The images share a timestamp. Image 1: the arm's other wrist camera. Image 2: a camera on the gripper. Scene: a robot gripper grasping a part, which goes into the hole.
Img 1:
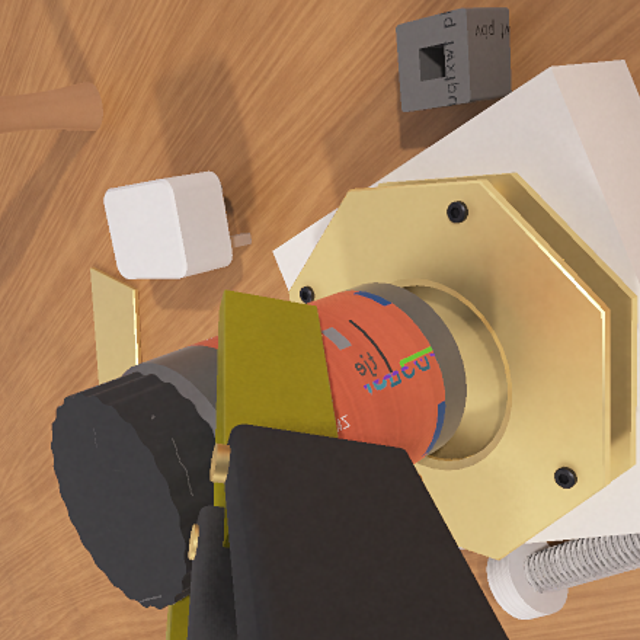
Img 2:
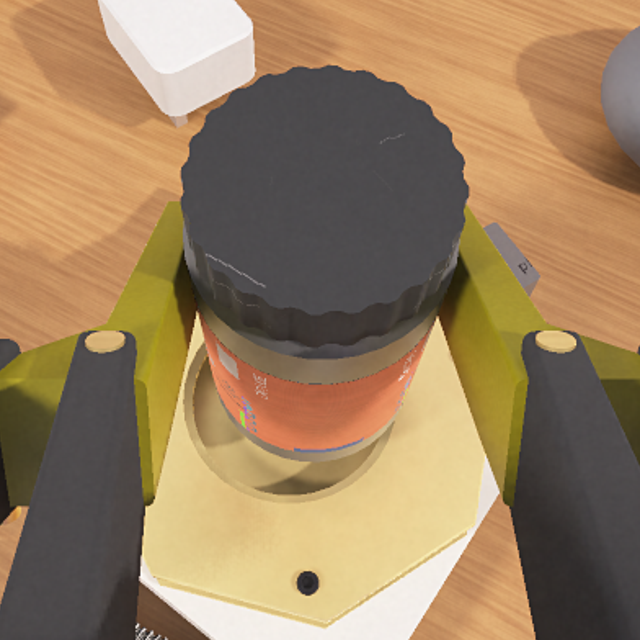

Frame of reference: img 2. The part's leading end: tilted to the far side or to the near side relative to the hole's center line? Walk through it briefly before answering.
If it were straight, the part would be seen about 21° from end-on
It's seen about 19° from end-on
Its rear end leans 21 - 19 = 2° to the near side, so its leading end points to the far side
Final answer: Far side
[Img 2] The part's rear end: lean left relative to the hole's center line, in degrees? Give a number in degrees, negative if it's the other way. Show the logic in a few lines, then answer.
Leading end at [311, 367]
50 mm back along its center line: [318, 269]
If it were straight, that would be at [316, 259]
The difference has a component of 1.8 px right
At about 5.93 px/mm, that's 1.8 / 5.93 = 0.3 mm
Its rear end leans asin(0.3 / 50) = 0° that way
Final answer: 0
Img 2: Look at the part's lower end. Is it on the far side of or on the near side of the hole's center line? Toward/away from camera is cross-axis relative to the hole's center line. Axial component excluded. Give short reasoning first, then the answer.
Img 2: leading end at [311, 367], hole at [289, 395]
Img 1: leading end at [392, 369], hole at [423, 376]
Let g be the gap along the axis, d the offset away from img 2's camera, and s the offset to the right in img 2
s ≈ 4.7 mm
In img 2 it looks 6.0 mm out along the axis: 0.33 g + 0.94 d - 0.03 s = 6.0
In img 1 it looks 5.6 mm out along the axis: 0.67 g + 0.38 d - 0.64 s = 5.6
Solving: g = 11.4 mm, d = 2.5 mm
Final answer: Far side
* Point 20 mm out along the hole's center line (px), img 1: [369, 401]
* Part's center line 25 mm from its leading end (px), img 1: [320, 403]
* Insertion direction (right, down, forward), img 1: [0.75, -0.29, 0.59]
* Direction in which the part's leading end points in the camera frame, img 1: [0.73, -0.31, 0.61]
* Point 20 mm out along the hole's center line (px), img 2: [289, 363]
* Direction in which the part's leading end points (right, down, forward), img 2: [0.00, 0.44, 0.90]
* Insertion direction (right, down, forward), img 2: [0.00, 0.47, 0.88]
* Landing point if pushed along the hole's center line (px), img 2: [310, 385]
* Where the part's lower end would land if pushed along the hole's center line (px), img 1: [423, 356]
